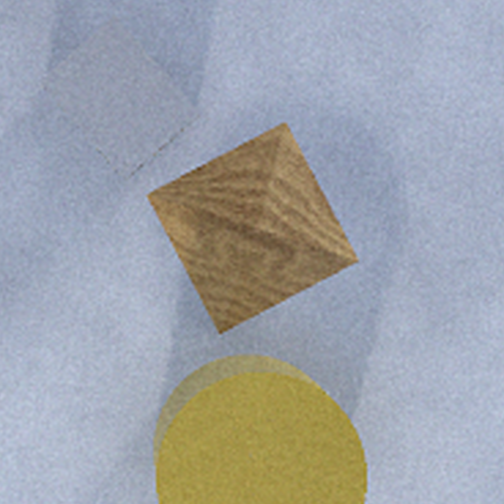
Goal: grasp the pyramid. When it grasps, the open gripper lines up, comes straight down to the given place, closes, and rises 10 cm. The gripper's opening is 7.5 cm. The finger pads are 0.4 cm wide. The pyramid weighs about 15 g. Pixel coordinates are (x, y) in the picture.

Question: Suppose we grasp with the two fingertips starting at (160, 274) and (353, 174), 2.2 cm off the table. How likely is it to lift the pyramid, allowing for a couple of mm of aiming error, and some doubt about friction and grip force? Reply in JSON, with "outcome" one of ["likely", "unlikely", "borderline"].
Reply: {"outcome": "unlikely"}
